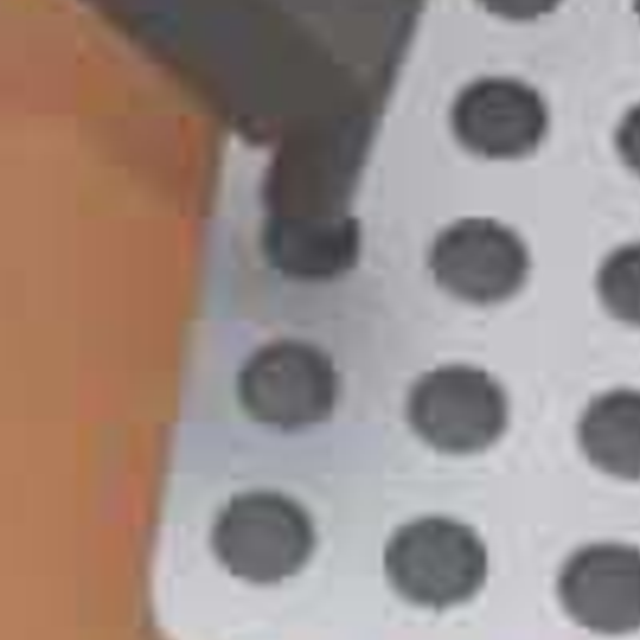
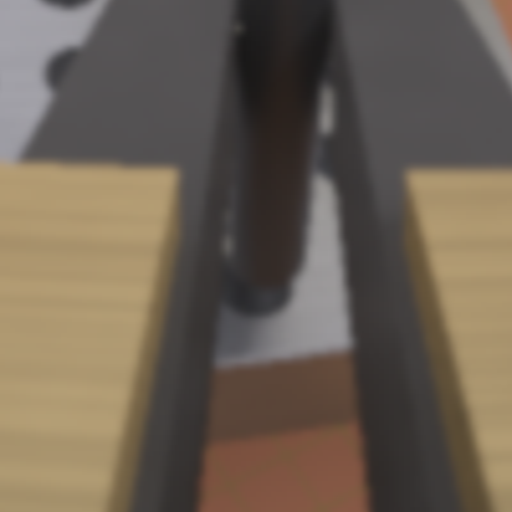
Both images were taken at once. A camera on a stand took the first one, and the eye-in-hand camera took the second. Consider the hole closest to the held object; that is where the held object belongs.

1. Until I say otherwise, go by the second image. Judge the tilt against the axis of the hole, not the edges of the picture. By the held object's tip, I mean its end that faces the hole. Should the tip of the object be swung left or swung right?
It should be swung left.

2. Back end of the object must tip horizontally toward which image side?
Right

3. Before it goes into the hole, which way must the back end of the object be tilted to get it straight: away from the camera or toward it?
The back end must be tilted 5° toward the camera.

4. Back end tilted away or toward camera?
away

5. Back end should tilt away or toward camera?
toward
